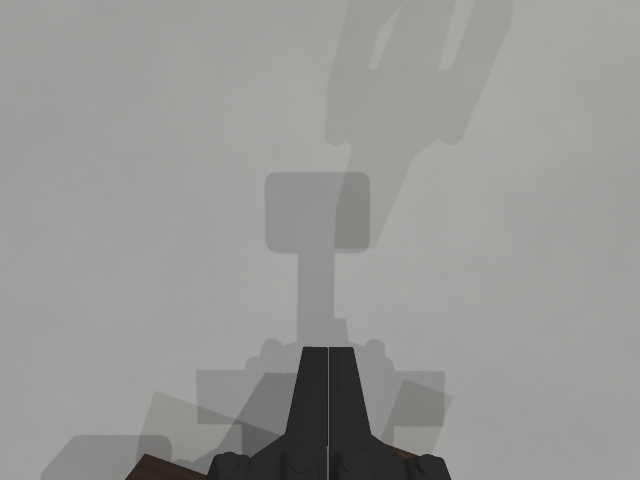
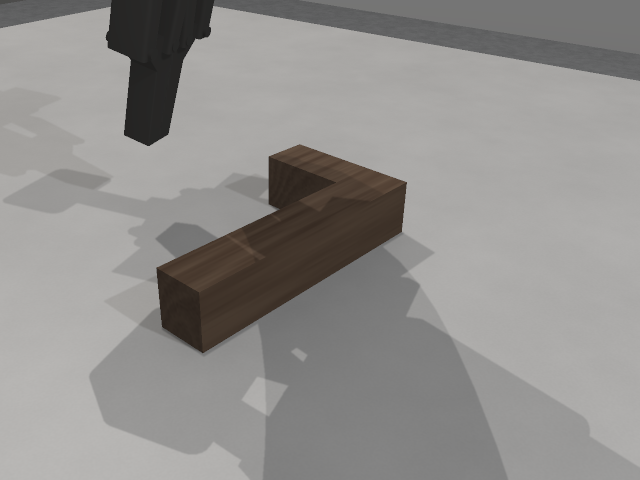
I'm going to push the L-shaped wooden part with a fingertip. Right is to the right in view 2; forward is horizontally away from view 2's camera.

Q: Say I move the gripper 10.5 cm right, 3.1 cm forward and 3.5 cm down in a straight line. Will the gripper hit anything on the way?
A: Yes.
